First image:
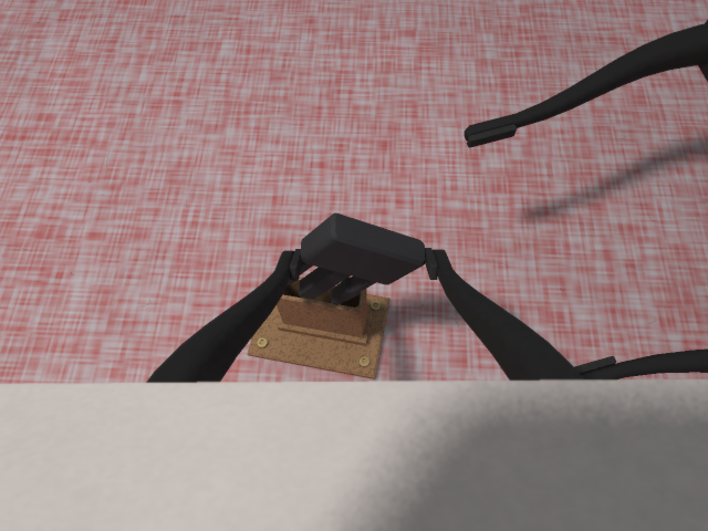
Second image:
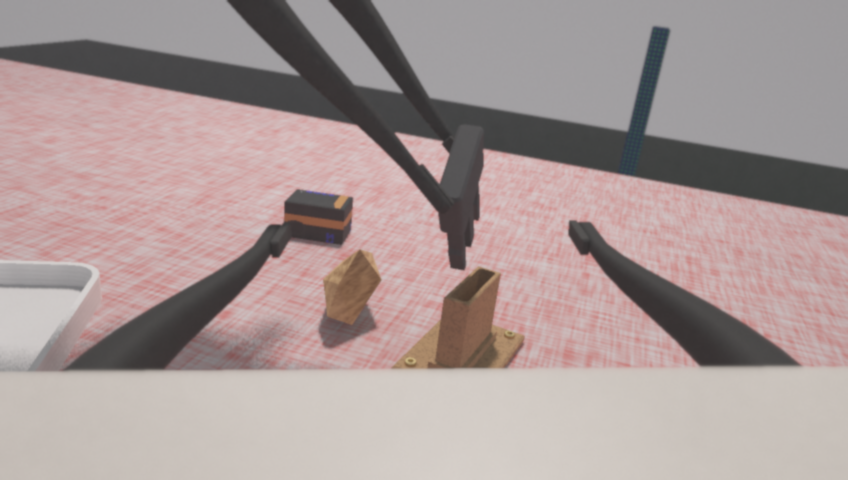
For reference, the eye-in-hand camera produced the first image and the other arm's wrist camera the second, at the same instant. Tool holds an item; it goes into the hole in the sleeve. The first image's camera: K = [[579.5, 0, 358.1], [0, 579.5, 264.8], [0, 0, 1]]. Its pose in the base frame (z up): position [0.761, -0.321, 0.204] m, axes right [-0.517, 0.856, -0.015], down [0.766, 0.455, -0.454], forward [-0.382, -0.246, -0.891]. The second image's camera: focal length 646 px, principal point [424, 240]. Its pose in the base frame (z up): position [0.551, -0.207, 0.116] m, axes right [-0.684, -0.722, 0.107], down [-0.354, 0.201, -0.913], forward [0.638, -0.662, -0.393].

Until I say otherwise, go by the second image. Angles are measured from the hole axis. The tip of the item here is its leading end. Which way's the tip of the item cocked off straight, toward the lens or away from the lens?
Away
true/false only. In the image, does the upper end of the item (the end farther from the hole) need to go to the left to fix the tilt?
false
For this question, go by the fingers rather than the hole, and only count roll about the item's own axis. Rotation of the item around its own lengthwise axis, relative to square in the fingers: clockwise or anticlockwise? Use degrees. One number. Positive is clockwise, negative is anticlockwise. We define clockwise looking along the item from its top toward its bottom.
+1
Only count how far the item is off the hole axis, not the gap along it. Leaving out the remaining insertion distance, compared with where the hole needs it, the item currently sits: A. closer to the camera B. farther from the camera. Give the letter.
B
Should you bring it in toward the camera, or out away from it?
In toward the camera
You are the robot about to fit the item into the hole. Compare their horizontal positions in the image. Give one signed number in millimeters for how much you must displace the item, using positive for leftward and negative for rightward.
-5.6 mm
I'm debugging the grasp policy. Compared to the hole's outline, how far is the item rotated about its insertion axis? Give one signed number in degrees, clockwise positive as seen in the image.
-11°
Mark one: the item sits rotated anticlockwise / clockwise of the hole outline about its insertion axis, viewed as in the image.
anticlockwise
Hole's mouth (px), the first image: [320, 292]
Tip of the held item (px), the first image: [305, 290]
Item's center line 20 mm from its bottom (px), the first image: [335, 270]
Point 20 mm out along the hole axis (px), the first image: [315, 268]
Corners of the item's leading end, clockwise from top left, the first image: [272, 274], [338, 290], [338, 305], [270, 289]
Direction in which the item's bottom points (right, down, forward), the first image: [-0.54, 0.35, 0.76]
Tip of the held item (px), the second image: [465, 241]
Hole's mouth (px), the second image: [473, 284]
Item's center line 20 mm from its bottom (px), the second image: [463, 209]
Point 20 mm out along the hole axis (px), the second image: [481, 236]
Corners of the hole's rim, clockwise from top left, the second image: [448, 296], [480, 267], [496, 272], [467, 302]
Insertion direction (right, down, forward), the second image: [-0.11, 0.91, 0.39]
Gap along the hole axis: 15.5 mm
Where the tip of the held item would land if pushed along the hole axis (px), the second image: [460, 276]
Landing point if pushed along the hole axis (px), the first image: [309, 307]
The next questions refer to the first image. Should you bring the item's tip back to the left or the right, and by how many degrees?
The right, 32°
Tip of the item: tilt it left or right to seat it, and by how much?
Right by 32°
